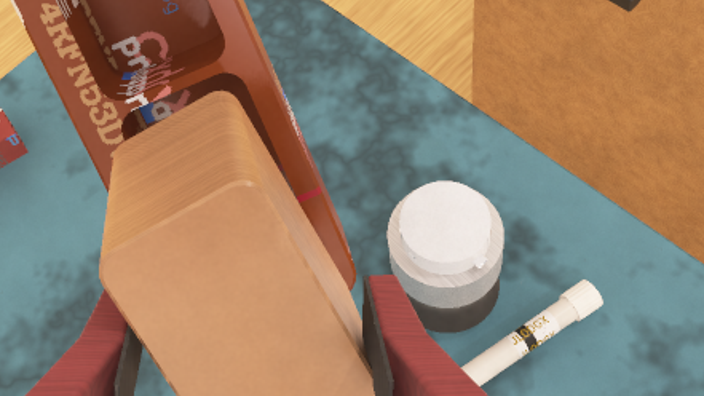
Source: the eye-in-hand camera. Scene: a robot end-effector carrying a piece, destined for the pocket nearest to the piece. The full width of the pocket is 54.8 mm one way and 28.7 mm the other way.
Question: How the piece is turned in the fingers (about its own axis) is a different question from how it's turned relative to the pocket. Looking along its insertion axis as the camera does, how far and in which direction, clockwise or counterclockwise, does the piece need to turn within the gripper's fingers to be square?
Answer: It needs to turn 29° clockwise in the fingers.
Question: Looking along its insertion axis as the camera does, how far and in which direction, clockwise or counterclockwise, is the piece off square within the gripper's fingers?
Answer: It's 29° counterclockwise off square in the fingers.
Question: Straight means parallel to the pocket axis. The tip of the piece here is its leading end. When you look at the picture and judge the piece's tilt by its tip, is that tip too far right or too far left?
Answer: The tip is too far left.
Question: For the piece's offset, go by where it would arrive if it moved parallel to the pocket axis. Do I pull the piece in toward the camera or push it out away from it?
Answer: Push it out away from the camera, 2.9 mm.
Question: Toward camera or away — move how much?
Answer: 2.9 mm away from the camera.
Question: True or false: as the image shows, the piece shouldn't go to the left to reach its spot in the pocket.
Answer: False
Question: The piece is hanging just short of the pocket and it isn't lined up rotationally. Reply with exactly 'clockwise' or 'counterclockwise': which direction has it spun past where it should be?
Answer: counterclockwise
